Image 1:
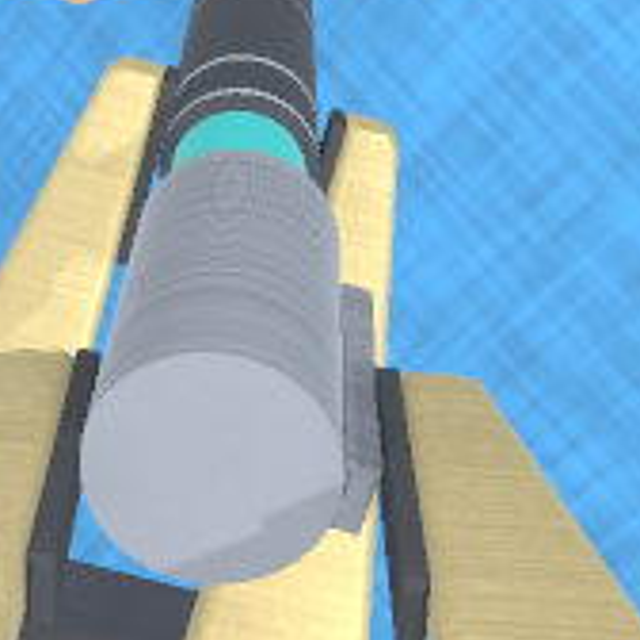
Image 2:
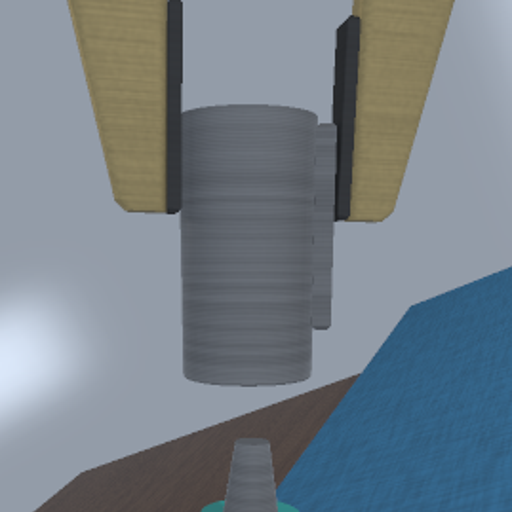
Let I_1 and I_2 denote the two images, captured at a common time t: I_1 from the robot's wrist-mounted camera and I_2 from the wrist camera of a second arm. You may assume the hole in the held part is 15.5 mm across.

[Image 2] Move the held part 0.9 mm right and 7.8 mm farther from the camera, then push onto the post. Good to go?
No. That move goes the wrong way. Move the held part 0.9 mm right and 7.8 mm closer to the camera. Then slide it straight on.

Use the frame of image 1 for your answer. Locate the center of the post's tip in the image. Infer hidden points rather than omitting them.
(229, 281)

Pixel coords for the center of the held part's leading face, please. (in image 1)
(238, 241)

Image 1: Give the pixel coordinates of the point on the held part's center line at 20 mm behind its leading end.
(223, 365)

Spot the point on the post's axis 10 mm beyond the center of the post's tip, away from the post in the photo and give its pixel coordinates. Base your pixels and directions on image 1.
(225, 336)

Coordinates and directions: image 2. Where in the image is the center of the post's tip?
(252, 441)

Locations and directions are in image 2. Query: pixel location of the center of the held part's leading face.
(247, 376)

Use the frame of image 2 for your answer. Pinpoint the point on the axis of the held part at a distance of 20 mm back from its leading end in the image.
(247, 224)

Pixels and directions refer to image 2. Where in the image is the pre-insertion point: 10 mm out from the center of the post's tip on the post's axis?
(254, 364)

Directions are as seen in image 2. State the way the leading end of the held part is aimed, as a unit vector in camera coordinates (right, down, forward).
[0.00, 0.97, 0.25]

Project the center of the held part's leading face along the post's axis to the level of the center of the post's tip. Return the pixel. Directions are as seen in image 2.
(246, 428)

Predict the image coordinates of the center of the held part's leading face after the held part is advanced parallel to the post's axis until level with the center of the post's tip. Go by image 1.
(241, 204)
